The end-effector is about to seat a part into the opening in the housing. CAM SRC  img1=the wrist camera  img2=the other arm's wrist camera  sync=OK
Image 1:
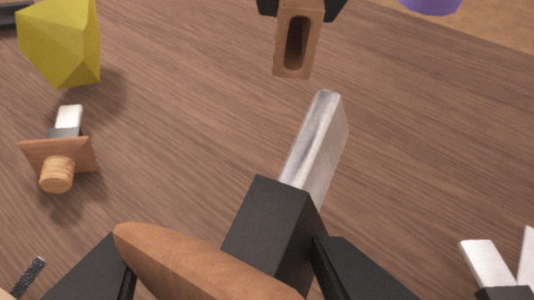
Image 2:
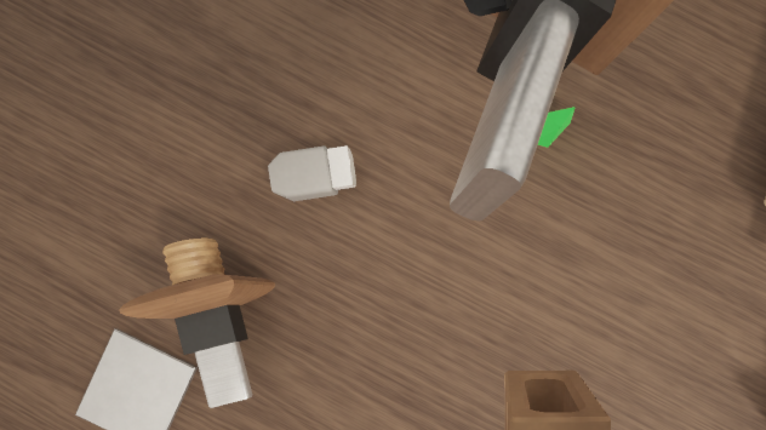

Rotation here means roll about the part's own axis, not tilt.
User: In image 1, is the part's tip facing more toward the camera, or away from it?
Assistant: Away

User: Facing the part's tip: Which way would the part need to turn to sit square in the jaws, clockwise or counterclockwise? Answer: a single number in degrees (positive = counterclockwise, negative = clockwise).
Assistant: 27

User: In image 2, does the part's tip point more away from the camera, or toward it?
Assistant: Toward
